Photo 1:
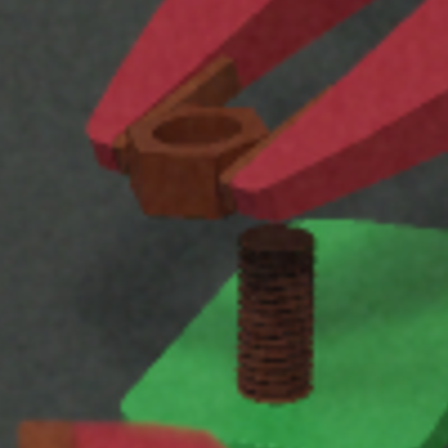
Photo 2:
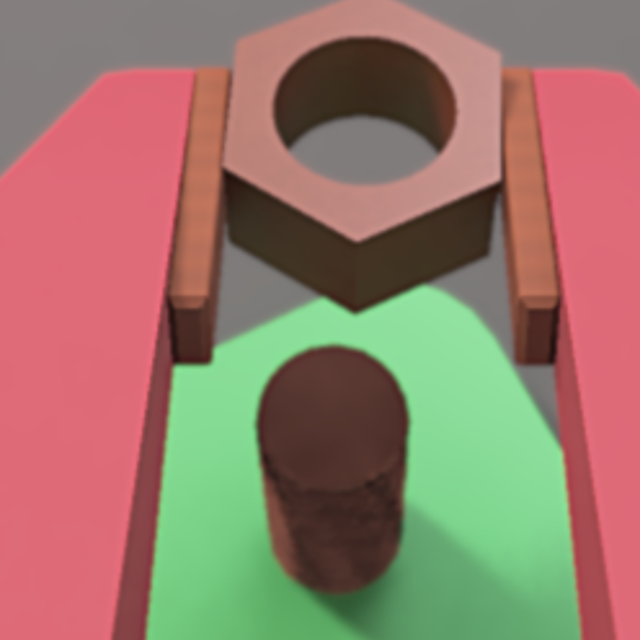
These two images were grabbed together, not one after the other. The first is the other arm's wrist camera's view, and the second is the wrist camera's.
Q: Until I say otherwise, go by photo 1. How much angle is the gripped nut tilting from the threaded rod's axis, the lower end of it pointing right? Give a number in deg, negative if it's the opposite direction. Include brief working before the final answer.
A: Lower end at [201, 194]
10 mm back along its center line: [196, 118]
If it were straight, that would be at [202, 117]
The difference has a component of 5.8 px left
At about 8.26 px/mm, that's 5.8 / 8.26 = 0.7 mm
Its top leans asin(0.7 / 10) = 4° that way, so its lower end points right
So: 4
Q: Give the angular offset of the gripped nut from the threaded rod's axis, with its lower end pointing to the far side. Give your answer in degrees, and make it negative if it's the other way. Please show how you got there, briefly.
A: If it were straight, the gripped nut would be seen about 71° from end-on
It's seen about 68° from end-on
Its top leans 71 - 68 = 3° to the near side, so its lower end points to the far side
So: 3
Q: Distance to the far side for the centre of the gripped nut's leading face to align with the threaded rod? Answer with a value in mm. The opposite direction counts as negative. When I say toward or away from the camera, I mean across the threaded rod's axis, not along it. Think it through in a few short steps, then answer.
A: Photo 1: lower end at [201, 194], threaded rod at [277, 236]
Photo 2: lower end at [362, 189], threaded rod at [332, 413]
Let g be the gap along the axis, d the offset away from photo 1's camera, and s the offset to the right in photo 1
s ≈ -9.4 mm
In photo 1 it looks 5.1 mm out along the axis: 0.94 g + 0.34 d = 5.1
In photo 2 it looks 13.6 mm out along the axis: 0.38 g - 0.69 d - 0.62 s = 13.6
Solving: g = 7.9 mm, d = -6.9 mm
So: 6.9
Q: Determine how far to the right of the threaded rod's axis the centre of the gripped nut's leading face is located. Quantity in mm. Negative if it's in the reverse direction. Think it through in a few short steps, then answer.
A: Lower end at [201, 194], threaded rod at [277, 236]
Gap along the axis ≈ 8.0 mm
Pushed straight on, it lands at [201, 254]
Its miss has a component of 75.5 px left
Scale that way ≈ 8.05 px/mm
Offset = 75.5 / 8.05 = 9.4 mm
So: -9.4
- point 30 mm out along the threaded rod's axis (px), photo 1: [281, 6]
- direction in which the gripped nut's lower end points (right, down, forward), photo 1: [0.12, 0.91, 0.40]
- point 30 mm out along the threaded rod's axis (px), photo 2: [323, 174]
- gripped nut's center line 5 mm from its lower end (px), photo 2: [363, 142]
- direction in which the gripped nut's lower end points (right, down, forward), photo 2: [-0.02, 0.64, 0.77]
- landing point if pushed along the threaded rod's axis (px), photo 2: [362, 248]
